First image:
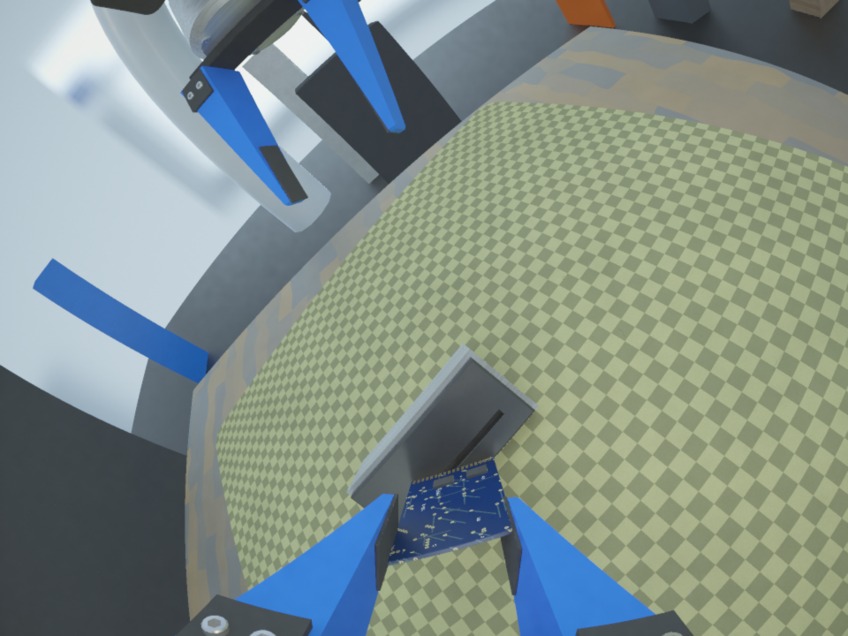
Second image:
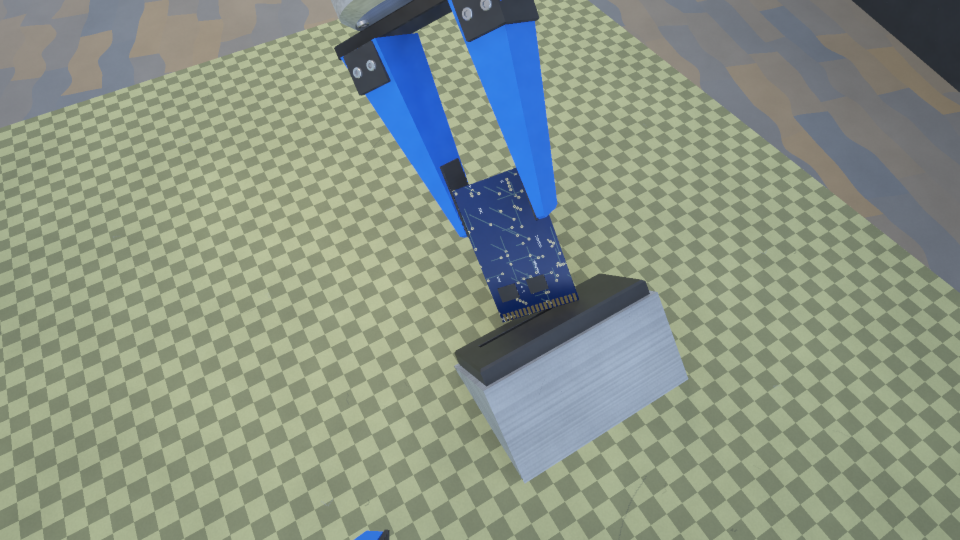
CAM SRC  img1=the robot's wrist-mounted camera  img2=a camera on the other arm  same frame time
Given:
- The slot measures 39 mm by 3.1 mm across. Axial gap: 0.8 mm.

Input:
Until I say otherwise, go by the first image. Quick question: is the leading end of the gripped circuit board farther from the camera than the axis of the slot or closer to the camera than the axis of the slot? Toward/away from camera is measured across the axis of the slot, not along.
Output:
farther
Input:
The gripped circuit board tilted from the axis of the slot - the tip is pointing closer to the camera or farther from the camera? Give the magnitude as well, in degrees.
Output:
farther, 2.4°
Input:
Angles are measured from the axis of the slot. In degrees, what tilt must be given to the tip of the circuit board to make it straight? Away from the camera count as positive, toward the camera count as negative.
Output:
-2.4°
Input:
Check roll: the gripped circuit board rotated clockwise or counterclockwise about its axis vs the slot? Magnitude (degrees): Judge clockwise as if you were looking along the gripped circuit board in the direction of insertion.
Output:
clockwise, 31.2°
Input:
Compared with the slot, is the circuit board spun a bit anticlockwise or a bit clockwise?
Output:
clockwise
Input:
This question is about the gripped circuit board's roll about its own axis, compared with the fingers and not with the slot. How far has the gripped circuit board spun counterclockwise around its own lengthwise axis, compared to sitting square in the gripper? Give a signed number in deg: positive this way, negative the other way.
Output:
20.2
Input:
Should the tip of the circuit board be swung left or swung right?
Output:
It should be swung left.
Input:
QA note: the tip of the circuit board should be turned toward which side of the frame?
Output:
Left
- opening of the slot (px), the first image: [472, 446]
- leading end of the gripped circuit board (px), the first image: [452, 471]
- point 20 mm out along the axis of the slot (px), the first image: [476, 462]
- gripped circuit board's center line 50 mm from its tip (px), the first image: [451, 523]
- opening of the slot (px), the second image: [516, 326]
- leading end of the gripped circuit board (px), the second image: [540, 310]
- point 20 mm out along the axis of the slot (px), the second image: [500, 287]
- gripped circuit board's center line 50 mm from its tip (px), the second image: [502, 211]
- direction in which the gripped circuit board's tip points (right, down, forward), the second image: [0.36, 0.90, 0.26]
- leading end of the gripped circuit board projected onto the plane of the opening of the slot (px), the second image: [541, 312]
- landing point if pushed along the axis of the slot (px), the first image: [452, 470]
